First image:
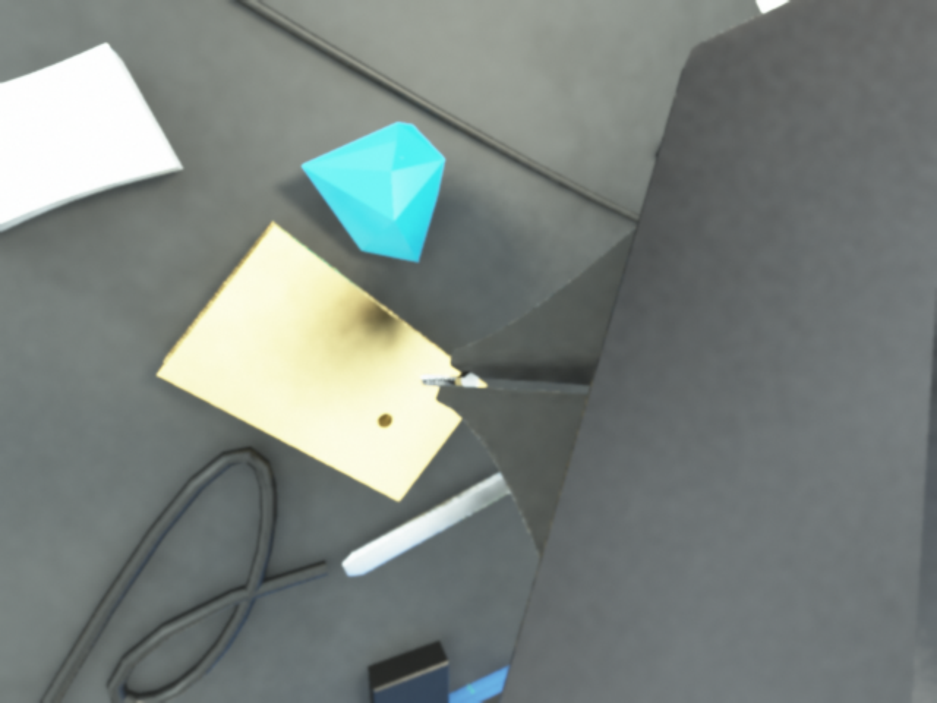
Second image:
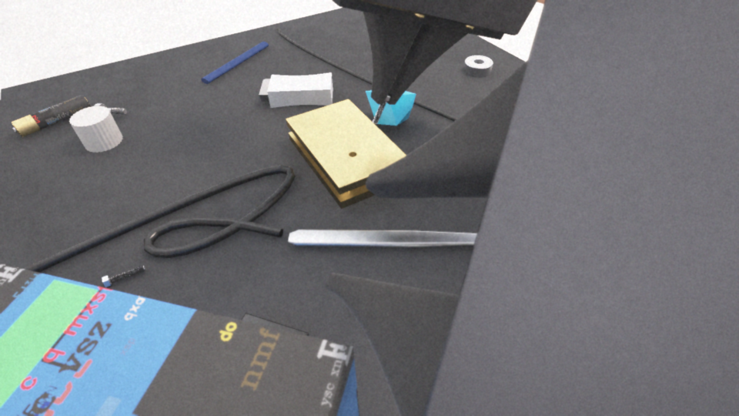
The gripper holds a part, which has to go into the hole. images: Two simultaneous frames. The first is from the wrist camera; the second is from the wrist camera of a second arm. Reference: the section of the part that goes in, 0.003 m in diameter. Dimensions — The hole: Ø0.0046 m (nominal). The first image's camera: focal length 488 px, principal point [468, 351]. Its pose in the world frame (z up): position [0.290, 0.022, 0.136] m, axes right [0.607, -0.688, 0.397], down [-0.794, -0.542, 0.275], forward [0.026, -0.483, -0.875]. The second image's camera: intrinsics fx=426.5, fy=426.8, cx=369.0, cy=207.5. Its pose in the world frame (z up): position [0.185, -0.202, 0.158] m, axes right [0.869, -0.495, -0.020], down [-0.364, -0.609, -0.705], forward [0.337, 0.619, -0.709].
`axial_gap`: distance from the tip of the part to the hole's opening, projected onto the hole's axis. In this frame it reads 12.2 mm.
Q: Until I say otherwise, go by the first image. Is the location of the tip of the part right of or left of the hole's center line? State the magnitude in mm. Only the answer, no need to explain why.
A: Right, 8 mm
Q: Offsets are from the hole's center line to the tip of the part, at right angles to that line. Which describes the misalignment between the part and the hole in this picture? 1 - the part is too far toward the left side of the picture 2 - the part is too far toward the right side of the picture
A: 2
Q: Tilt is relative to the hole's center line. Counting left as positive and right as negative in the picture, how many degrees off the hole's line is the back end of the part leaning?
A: -19°
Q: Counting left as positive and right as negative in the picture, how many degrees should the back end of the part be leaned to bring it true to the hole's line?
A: 19°
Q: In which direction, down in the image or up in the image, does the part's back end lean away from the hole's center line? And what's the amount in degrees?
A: Up, 13°
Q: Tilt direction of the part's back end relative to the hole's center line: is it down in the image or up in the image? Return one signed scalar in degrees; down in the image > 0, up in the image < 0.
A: -13
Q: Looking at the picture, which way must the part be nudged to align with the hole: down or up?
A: Down
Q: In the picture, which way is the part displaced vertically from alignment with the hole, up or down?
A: Up
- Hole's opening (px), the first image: [385, 420]
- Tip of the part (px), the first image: [424, 380]
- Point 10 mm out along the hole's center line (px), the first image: [394, 436]
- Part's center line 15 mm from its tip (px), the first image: [464, 382]
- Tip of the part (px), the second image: [374, 122]
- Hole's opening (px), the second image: [352, 154]
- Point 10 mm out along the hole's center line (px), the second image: [351, 139]
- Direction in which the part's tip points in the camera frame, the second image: [-0.36, 0.73, 0.58]
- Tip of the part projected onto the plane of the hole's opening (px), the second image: [375, 141]
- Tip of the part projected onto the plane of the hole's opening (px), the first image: [410, 365]
